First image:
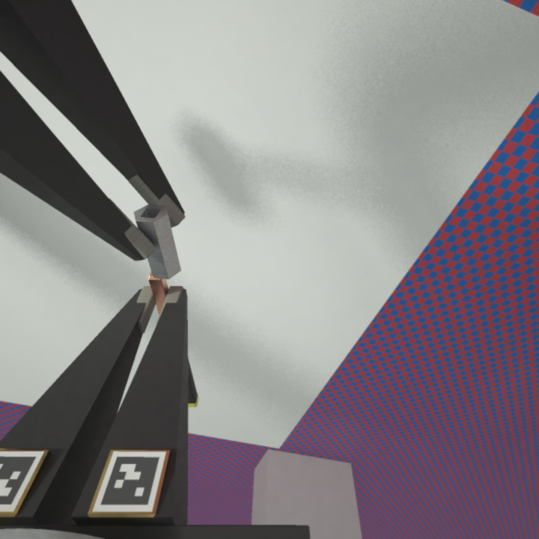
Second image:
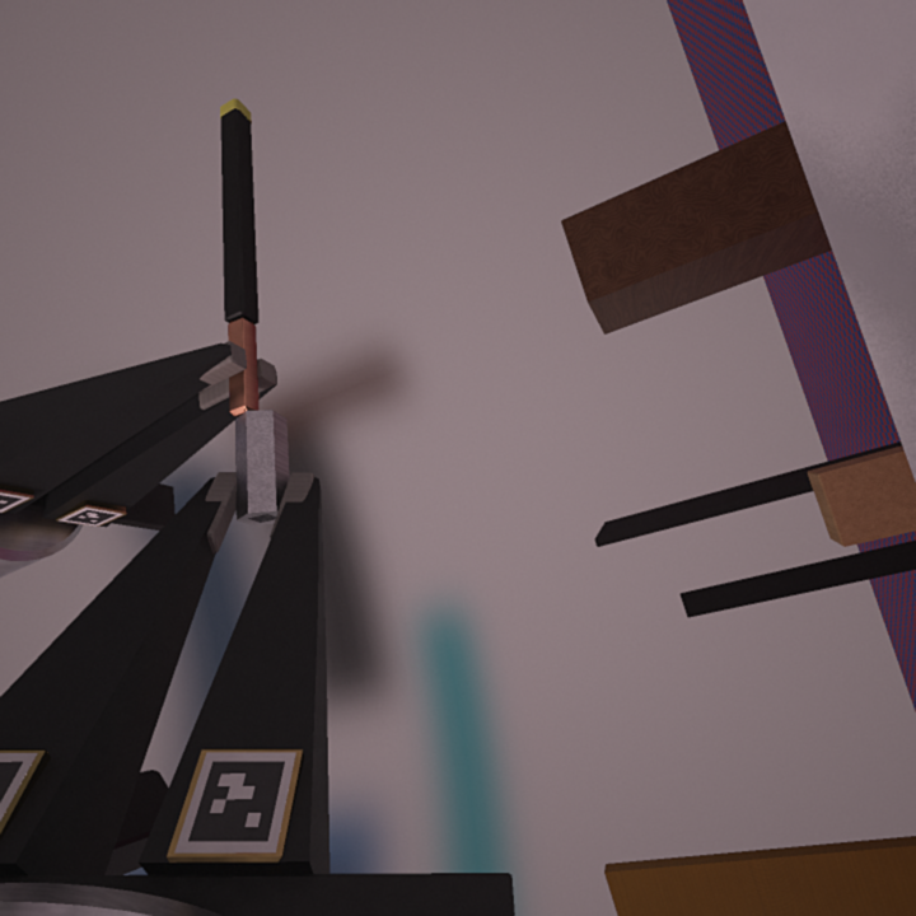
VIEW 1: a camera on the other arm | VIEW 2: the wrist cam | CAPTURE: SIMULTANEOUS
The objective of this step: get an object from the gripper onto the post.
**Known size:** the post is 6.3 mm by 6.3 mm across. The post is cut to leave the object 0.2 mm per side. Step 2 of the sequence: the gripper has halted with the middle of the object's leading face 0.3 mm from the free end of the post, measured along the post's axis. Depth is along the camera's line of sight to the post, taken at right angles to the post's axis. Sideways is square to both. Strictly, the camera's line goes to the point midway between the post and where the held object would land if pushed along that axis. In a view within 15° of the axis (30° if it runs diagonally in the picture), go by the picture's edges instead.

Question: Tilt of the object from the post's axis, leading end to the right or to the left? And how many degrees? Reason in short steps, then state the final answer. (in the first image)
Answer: Leading end at (166, 269)
30 mm back along its center line: (151, 217)
If it were straight, that would be at (153, 217)
The difference has a component of 1.1 px to the left
At about 2.44 px/mm, that's 1.1 / 2.44 = 0.5 mm
Its tail end leans asin(0.5 / 30) = 1° that way, so its leading end points to the right
=> 1° right
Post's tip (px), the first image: (155, 273)
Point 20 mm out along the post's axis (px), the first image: (146, 239)
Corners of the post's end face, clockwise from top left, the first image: (151, 269), (162, 269), (159, 277), (148, 276)
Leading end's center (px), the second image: (261, 418)
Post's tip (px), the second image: (244, 415)
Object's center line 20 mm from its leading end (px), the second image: (262, 479)
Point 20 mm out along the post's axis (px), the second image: (246, 477)
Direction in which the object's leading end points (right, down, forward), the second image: [-0.14, -0.93, 0.34]
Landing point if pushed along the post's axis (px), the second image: (261, 418)
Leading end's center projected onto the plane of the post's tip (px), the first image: (166, 270)
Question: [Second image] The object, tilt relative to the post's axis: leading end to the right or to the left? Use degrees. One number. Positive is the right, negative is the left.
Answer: 1
